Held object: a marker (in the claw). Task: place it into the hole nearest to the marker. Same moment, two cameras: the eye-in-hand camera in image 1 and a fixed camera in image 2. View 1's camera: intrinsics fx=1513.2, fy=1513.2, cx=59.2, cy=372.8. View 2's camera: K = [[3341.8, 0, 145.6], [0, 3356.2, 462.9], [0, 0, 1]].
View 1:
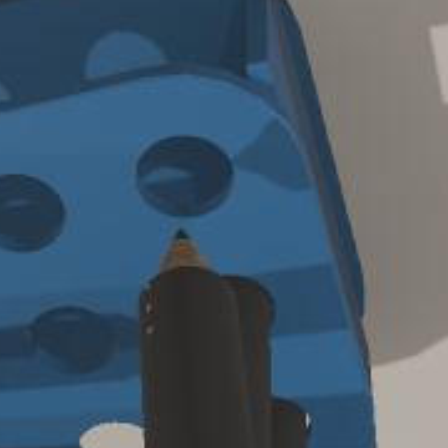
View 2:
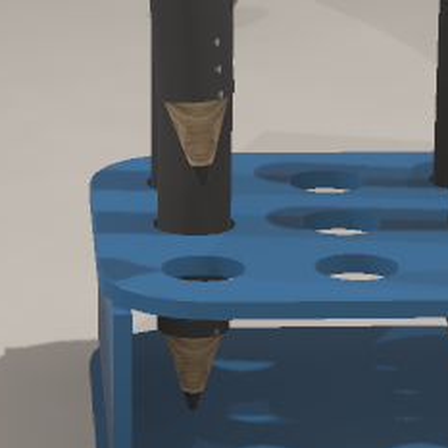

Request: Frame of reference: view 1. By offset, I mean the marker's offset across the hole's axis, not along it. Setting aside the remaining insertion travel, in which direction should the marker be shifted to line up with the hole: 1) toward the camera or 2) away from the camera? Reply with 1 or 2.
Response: 2

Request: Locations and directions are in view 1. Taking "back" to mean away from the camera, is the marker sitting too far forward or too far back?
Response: too far forward

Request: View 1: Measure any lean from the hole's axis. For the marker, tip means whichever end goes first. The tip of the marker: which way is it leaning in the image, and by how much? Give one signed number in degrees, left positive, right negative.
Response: 5.0°

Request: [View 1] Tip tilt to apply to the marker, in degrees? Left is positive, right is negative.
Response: -5.0°
